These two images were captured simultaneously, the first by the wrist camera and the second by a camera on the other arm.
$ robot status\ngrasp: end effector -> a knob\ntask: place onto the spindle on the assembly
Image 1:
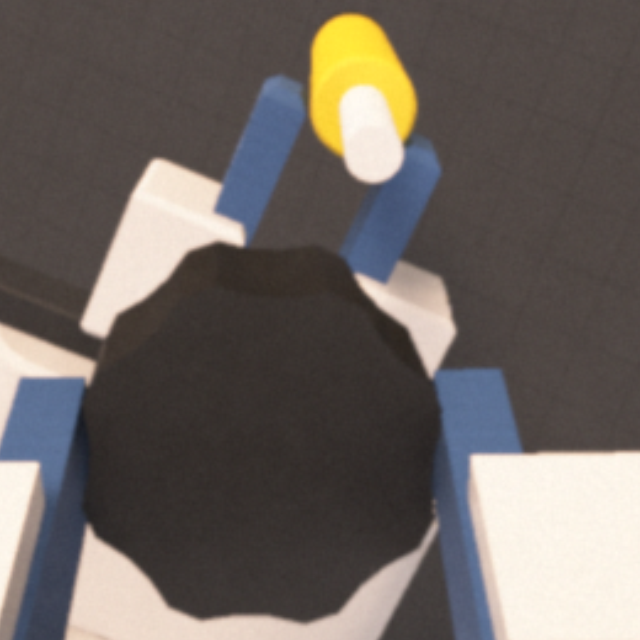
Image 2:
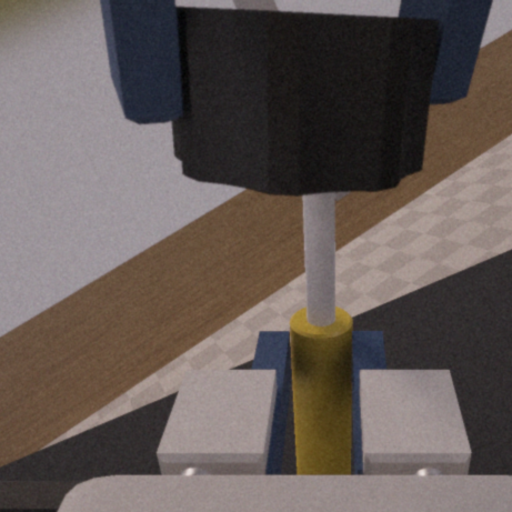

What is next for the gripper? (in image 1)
Swing the knob's rear end 4° left, pivoting on its leading end. Shift the knob 13 mm right and 24 mm toward the camera. Then push it straight on.
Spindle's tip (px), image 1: (373, 153)
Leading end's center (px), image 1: (258, 393)
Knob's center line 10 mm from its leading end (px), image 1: (260, 426)
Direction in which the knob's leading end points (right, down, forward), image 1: [-0.04, -0.28, 0.96]
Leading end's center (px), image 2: (299, 162)
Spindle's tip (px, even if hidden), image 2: (318, 177)
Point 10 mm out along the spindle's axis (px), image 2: (317, 125)
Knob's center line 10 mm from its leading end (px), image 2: (300, 89)
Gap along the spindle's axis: 11 mm
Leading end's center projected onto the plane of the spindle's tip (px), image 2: (301, 230)
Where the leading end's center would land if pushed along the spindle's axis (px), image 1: (262, 360)

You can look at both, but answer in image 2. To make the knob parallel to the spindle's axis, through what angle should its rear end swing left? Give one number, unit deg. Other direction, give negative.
3
